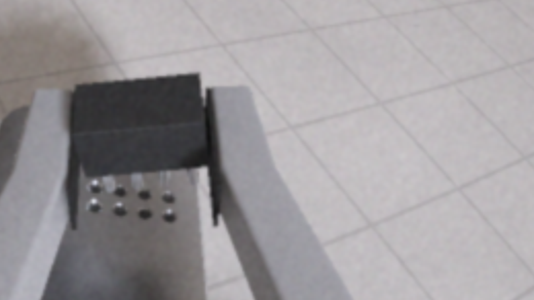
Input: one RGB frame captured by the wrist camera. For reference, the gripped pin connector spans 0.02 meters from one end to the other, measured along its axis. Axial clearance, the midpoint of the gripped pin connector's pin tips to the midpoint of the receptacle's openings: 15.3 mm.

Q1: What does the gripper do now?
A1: Swing the gripped pin connector's top 18° right and 13° away from the camera, pivoting on its leading end. Move the gripped pin connector 0.0018 m left and 0.0054 m away from the camera. Then slide it straight in.

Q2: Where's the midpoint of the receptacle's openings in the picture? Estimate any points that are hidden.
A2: [132, 202]

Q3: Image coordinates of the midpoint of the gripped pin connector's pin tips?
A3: [152, 172]

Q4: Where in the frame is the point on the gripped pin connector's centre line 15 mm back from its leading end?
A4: [140, 121]

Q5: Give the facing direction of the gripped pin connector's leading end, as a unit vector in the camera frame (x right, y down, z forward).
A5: [0.12, 0.68, 0.72]

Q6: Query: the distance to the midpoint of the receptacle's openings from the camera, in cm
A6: 15.8 cm

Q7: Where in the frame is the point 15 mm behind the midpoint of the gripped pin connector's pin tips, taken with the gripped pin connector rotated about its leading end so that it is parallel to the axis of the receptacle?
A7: [172, 114]

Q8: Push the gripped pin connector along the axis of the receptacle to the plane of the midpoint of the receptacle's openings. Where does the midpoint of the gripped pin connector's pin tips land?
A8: [134, 223]
